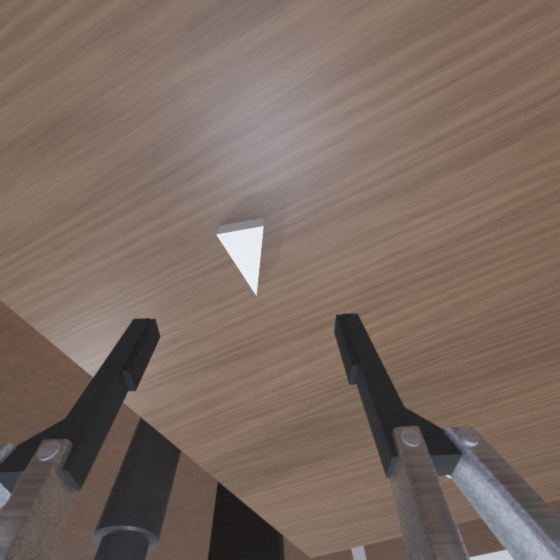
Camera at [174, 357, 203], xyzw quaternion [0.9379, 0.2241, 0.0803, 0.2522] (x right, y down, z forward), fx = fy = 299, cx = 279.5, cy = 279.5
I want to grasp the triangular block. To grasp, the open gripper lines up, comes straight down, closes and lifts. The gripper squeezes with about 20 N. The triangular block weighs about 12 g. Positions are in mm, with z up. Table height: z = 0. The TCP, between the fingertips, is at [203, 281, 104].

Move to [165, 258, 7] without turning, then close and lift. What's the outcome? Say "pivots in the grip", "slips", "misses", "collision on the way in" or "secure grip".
collision on the way in
